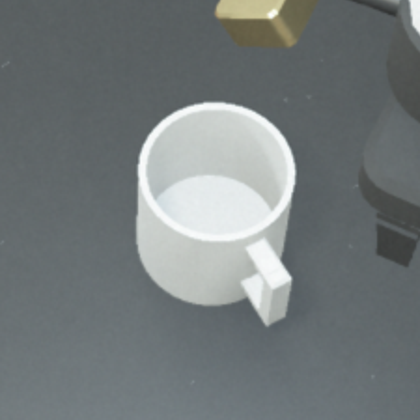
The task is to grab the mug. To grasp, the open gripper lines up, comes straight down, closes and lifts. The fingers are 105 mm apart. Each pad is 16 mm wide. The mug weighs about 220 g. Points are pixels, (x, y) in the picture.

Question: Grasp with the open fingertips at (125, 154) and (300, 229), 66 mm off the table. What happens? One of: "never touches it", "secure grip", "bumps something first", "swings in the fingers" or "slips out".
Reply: secure grip
